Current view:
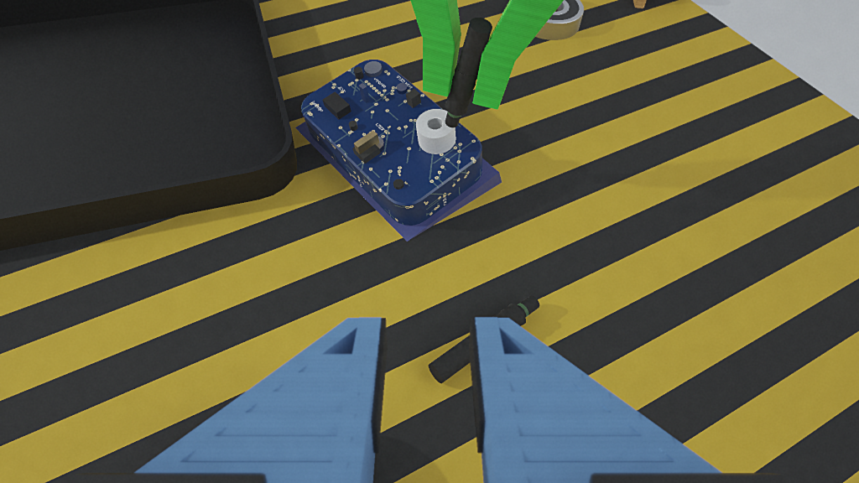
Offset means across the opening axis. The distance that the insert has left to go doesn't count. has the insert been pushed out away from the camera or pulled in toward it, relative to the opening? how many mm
pulled in toward the camera, 2.5 mm
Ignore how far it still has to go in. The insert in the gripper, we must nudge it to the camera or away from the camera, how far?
Away from the camera, 2.5 mm.
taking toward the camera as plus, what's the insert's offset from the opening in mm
+2.5 mm
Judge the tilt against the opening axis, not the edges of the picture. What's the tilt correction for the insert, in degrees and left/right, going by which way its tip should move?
15° right
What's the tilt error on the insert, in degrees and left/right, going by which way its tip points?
15° left
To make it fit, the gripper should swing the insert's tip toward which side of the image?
Right
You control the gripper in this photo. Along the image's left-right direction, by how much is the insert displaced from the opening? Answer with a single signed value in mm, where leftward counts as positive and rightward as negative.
-6.3 mm
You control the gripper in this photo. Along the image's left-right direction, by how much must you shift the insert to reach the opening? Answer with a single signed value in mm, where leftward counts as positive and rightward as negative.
+6.3 mm
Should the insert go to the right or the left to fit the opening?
It should go to the left.
